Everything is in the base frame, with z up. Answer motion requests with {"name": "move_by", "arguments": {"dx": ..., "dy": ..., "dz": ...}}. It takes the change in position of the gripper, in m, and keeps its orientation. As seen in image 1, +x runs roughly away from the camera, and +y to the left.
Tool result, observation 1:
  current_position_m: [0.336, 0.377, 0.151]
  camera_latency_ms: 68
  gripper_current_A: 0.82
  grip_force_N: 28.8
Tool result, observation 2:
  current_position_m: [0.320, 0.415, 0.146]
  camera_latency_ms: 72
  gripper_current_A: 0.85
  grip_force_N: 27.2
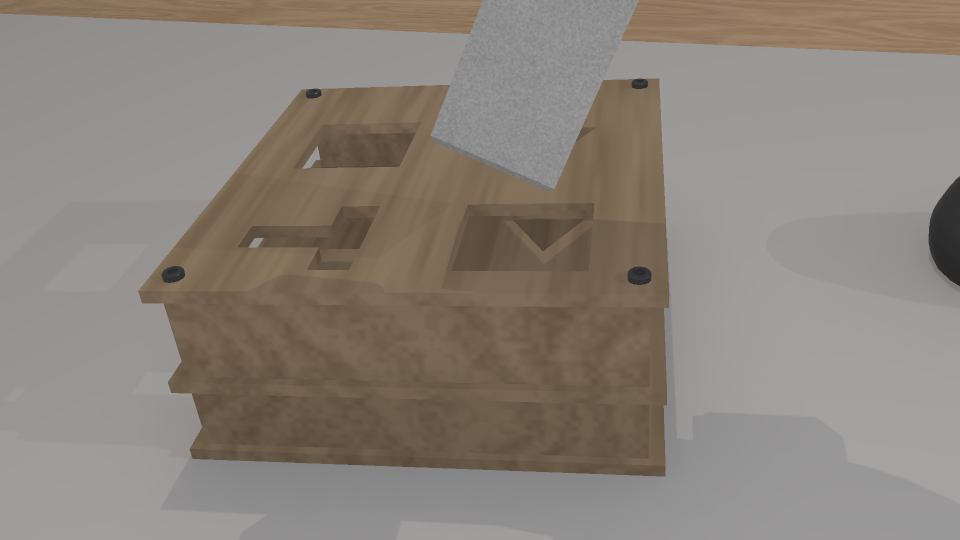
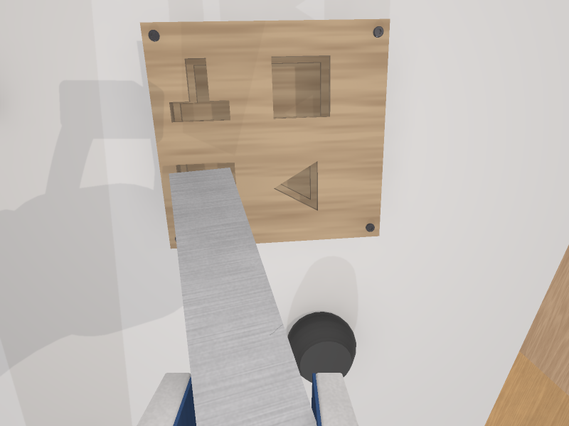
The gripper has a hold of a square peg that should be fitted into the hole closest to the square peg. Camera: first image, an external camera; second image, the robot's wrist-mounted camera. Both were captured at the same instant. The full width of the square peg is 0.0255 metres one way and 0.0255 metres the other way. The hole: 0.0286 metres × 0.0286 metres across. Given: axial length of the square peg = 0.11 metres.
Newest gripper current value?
0.85 A
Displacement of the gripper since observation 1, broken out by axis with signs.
[-0.016, 0.038, -0.005]
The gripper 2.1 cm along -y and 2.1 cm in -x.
{"name": "move_by", "arguments": {"dx": -0.021, "dy": -0.021, "dz": 0.000}}
